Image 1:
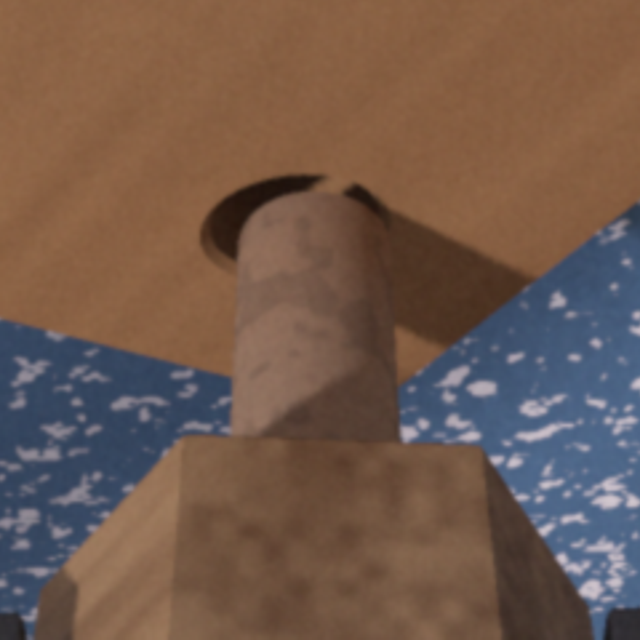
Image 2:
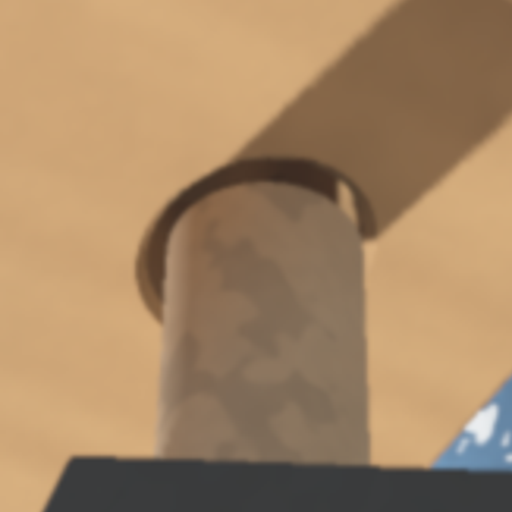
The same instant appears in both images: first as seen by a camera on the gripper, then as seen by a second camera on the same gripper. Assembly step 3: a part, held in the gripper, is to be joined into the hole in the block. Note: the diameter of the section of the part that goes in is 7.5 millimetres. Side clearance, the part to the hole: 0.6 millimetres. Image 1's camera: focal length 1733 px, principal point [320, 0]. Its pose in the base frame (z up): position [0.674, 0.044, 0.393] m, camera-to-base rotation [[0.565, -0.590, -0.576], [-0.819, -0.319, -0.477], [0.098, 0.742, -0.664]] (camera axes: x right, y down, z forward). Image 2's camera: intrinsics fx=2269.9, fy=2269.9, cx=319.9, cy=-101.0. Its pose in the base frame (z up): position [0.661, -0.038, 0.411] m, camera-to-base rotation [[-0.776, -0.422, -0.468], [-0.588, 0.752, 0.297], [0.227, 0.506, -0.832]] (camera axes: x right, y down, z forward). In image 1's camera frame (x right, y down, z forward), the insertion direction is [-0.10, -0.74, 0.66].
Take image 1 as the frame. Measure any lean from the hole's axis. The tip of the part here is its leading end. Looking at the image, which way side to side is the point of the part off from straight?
Right
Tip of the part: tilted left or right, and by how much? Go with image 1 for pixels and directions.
Right by 4.3°
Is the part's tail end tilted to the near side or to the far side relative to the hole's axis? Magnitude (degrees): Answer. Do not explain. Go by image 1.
12.7° to the near side
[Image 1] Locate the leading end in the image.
[314, 248]
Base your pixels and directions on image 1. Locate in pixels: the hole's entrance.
[295, 231]
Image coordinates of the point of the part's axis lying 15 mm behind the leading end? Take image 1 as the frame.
[316, 493]
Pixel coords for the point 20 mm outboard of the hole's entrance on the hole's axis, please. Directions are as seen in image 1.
[337, 622]
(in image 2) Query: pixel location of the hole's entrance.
[257, 255]
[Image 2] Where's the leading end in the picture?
[265, 255]
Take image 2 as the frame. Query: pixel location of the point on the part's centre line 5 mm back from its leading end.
[264, 352]
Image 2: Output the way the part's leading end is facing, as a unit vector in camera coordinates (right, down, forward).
[-0.01, -0.58, 0.81]
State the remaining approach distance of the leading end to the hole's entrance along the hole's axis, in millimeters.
1 mm
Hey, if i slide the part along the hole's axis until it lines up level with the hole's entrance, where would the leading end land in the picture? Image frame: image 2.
[260, 238]
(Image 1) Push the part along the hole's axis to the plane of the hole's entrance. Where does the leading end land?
[312, 230]
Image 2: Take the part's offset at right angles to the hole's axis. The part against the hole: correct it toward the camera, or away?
away
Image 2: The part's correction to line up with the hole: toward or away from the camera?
Away
